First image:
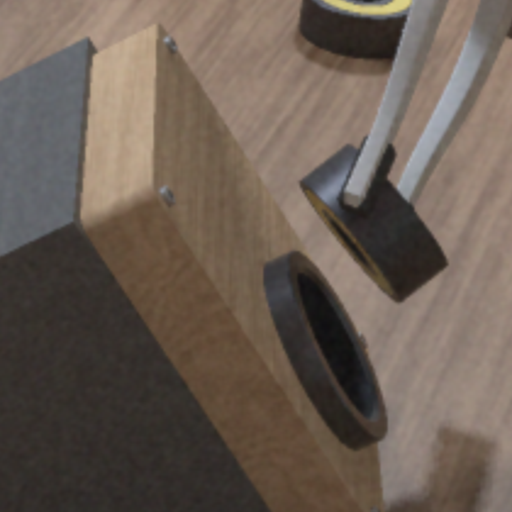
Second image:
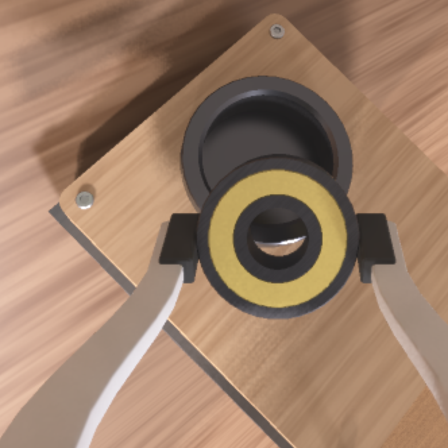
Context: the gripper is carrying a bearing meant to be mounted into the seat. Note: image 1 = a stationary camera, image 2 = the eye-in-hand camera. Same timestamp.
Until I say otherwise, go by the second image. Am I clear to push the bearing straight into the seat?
No. Swing the bearing's tail end 12 deg to the right and 18 deg toward the top of the picture, pivoting on its leading end. Move the bearing 20.5 mm toward the top of the picture. Then push it straight in.
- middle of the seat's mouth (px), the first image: (338, 343)
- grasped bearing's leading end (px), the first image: (348, 242)
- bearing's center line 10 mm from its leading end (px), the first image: (383, 215)
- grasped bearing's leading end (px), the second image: (278, 227)
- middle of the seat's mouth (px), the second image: (270, 156)
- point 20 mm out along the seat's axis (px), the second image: (286, 134)
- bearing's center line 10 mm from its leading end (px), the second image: (278, 235)
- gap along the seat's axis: 11.0 mm
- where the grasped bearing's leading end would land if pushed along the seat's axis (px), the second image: (270, 233)
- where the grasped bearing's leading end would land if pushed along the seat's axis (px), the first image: (305, 261)

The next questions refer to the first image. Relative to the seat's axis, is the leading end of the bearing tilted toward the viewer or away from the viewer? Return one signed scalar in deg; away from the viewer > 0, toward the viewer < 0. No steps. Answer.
-18

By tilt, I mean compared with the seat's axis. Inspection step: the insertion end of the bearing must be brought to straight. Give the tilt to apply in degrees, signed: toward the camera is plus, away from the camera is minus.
-18°
